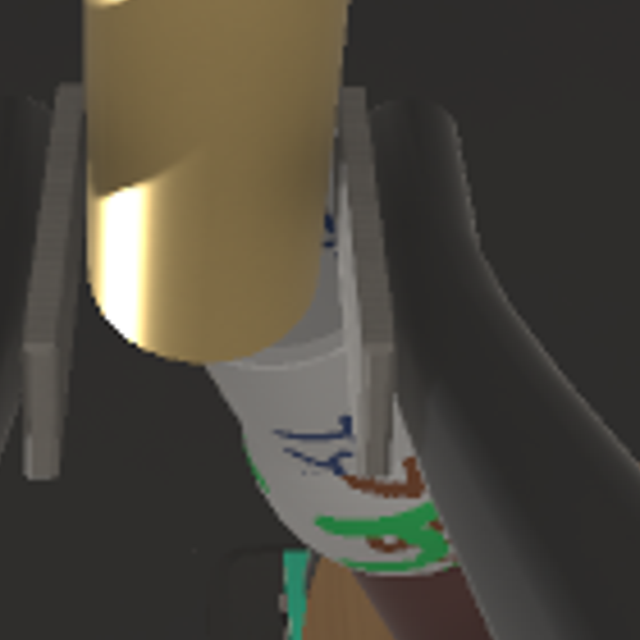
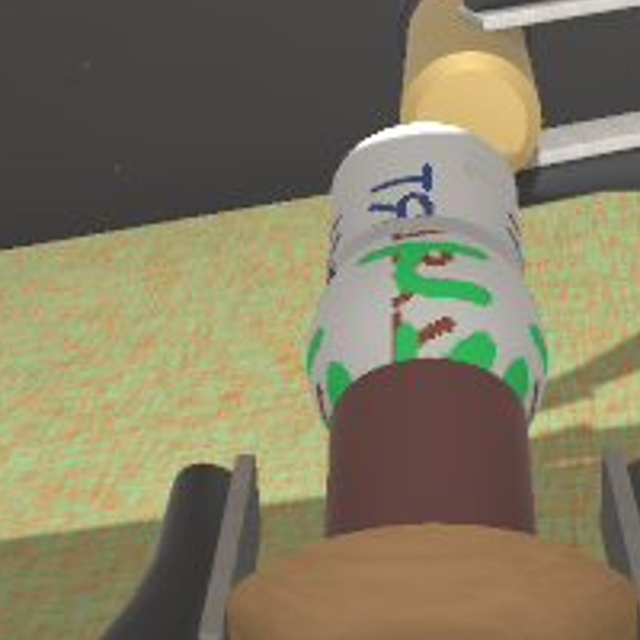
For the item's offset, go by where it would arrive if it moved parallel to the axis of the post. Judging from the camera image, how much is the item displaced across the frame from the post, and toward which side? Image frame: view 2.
6 mm toward the left

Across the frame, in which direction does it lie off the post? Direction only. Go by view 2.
left

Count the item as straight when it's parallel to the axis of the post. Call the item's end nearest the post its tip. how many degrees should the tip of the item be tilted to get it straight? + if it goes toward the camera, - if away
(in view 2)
-21°

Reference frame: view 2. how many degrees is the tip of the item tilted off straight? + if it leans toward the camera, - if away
+21°

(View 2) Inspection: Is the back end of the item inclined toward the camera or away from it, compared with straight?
The back end is inclined 21° away from the camera.

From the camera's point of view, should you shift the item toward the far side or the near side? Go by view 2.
The near side

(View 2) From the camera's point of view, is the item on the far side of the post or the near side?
The far side
